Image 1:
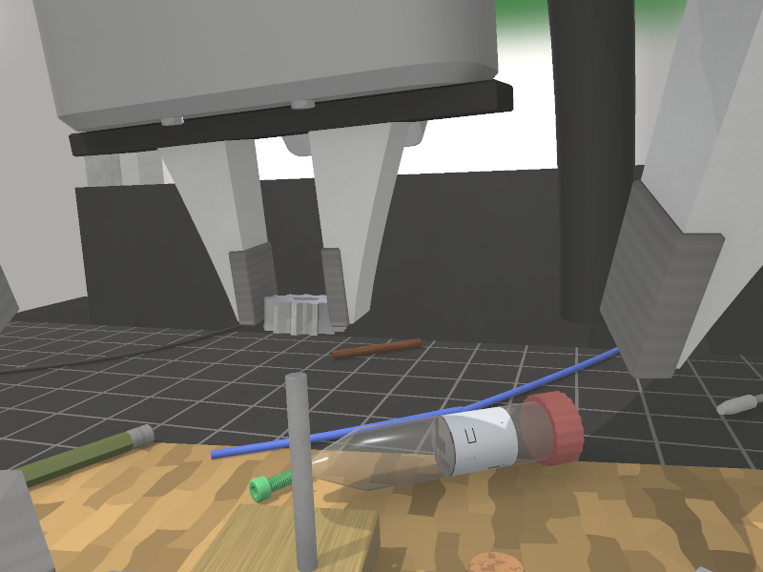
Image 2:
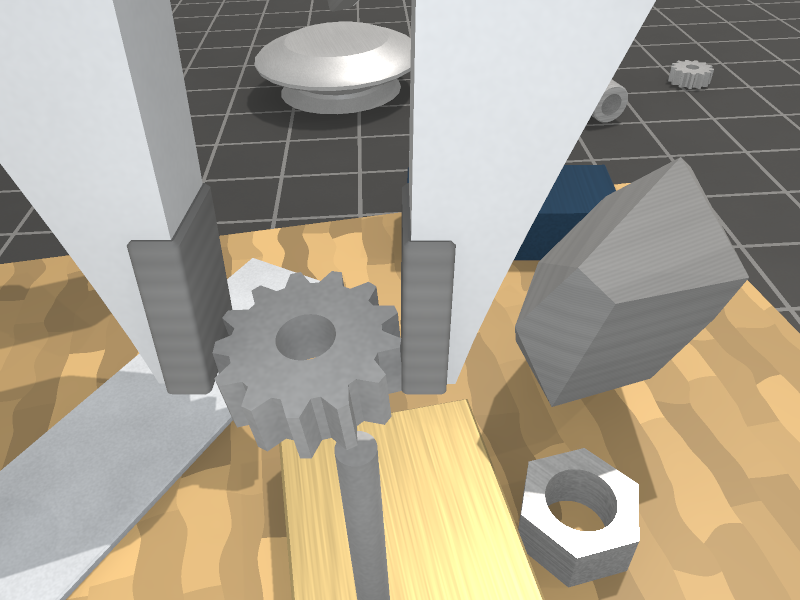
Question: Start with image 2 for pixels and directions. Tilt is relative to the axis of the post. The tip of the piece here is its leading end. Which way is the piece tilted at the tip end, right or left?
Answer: Right

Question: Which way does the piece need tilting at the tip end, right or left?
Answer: Left

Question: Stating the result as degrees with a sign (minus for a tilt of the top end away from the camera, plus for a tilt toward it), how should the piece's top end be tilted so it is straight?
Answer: -5.0°

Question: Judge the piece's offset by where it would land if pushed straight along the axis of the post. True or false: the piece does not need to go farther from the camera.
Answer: True

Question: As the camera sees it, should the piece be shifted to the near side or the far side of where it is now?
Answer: the near side

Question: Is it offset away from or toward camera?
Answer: Away

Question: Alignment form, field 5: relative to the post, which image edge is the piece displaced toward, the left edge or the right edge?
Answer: Left edge

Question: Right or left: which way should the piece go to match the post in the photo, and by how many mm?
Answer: Right, 3.8 mm
